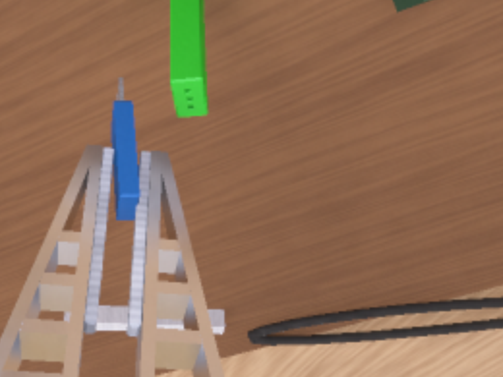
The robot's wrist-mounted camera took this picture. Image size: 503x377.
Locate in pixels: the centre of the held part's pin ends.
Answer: (119, 87)

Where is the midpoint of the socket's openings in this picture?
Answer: (189, 99)

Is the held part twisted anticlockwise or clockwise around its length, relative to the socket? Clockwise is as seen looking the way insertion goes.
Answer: Clockwise

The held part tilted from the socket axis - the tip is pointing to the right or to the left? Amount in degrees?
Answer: Left, 6 degrees

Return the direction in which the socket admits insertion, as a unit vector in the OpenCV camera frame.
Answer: [-0.02, -0.78, 0.62]

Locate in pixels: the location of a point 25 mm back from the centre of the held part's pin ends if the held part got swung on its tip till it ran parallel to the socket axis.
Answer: (113, 193)

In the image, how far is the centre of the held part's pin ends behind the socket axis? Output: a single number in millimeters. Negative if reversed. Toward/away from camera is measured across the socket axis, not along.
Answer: -6.6

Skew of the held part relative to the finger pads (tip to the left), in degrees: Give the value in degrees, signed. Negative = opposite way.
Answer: 7

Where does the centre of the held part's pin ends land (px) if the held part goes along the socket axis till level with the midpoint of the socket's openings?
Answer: (120, 75)

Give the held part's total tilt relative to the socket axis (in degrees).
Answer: 6 degrees
